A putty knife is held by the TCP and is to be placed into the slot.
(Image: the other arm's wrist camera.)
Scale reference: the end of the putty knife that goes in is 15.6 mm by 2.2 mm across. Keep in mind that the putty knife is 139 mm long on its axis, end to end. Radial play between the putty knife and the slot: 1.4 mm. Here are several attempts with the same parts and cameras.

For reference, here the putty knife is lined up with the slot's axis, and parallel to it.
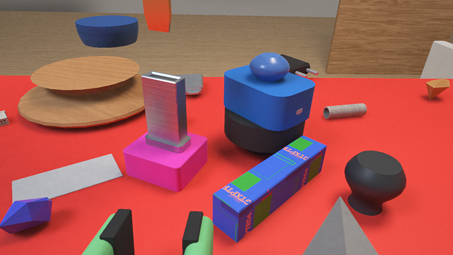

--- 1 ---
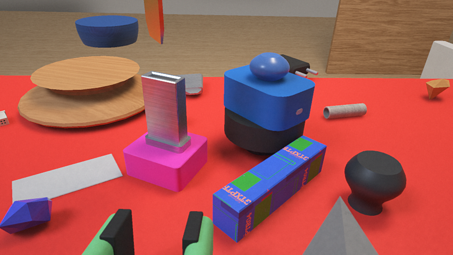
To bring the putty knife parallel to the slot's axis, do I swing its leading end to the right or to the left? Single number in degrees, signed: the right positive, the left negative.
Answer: 0

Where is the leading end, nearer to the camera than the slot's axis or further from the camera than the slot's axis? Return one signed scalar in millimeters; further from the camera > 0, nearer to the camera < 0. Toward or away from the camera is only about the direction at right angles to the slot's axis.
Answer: -2.9

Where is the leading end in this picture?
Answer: (156, 39)

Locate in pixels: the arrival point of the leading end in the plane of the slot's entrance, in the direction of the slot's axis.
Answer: (159, 78)

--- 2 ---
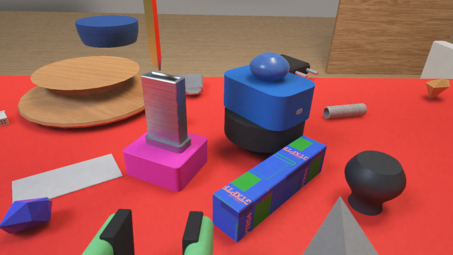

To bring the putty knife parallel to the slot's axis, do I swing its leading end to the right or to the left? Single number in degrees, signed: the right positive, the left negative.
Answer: 0

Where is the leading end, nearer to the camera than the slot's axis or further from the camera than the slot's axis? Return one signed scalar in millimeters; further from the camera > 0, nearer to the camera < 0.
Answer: +2.0

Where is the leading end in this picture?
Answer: (156, 67)

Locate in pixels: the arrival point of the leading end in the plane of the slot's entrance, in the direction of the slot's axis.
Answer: (157, 75)

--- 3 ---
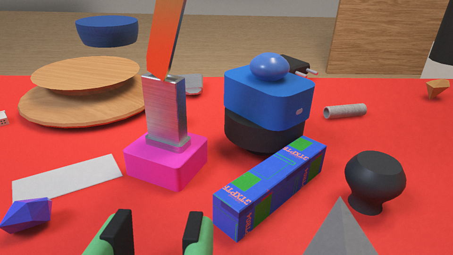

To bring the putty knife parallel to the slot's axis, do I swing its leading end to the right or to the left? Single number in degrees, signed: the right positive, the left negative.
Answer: +14

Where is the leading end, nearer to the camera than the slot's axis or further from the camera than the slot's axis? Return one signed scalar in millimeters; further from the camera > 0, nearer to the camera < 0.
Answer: -4.5

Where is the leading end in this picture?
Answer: (155, 75)

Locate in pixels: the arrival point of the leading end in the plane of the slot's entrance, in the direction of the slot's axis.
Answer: (155, 79)

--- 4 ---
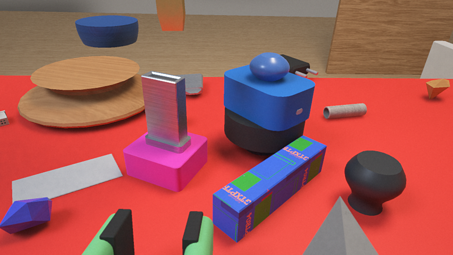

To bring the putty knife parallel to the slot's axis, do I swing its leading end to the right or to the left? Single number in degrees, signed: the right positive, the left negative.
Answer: -2

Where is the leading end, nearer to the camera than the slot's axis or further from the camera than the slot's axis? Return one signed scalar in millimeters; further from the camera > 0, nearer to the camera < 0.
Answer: -4.7

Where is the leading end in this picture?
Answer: (172, 30)

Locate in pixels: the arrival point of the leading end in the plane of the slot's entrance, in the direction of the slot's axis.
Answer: (175, 78)

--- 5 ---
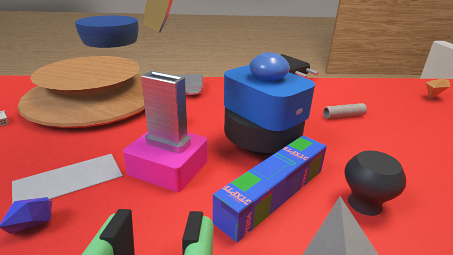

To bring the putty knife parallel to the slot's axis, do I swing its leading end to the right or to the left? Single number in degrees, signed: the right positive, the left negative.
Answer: +21

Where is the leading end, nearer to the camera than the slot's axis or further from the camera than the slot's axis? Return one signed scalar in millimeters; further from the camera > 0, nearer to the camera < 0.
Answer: +3.4

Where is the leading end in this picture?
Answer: (151, 28)

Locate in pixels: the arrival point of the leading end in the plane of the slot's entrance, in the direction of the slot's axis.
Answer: (156, 74)

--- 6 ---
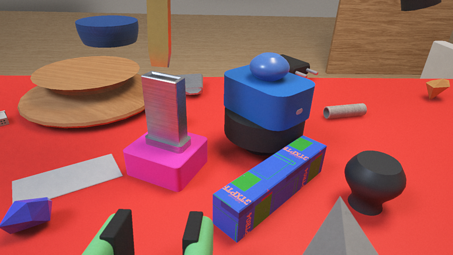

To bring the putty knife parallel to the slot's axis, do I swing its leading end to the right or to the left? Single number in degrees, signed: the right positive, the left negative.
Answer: +3

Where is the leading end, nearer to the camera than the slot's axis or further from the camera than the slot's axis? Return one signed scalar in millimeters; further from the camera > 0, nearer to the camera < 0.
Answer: 0.0

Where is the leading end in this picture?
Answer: (159, 66)

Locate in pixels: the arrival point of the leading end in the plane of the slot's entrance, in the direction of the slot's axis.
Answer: (160, 76)
